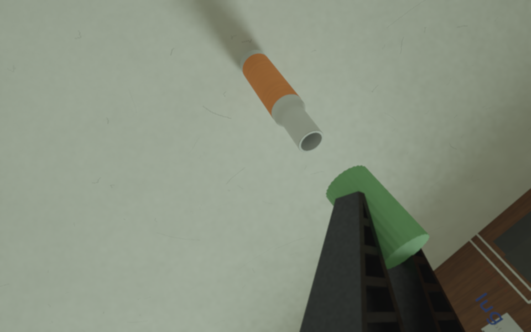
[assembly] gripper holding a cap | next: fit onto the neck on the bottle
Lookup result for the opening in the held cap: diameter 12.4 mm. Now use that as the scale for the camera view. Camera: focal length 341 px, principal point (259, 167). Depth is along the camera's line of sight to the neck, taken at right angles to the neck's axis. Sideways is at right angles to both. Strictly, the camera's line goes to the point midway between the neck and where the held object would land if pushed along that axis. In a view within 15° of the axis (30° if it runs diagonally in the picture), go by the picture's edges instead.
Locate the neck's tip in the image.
(311, 141)
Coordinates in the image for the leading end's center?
(346, 183)
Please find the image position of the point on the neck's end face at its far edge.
(316, 148)
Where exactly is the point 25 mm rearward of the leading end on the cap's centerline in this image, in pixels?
(396, 241)
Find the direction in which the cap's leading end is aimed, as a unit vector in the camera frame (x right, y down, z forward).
[-0.44, -0.67, 0.60]
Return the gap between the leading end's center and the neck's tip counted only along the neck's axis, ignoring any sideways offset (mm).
21.4 mm
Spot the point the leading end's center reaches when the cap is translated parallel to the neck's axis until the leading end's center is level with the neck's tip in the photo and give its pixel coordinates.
(317, 143)
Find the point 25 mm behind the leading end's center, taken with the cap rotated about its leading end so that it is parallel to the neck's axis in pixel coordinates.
(391, 243)
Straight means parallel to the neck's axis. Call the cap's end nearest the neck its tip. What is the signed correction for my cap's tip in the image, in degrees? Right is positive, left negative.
3°
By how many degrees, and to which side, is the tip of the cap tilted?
3° to the left
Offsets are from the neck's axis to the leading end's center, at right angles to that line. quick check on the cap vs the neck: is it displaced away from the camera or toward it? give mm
away from the camera, 3.0 mm
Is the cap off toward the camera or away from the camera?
away from the camera
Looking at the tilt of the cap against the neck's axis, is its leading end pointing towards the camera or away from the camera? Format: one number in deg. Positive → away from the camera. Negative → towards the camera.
-4
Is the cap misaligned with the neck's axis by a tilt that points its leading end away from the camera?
no
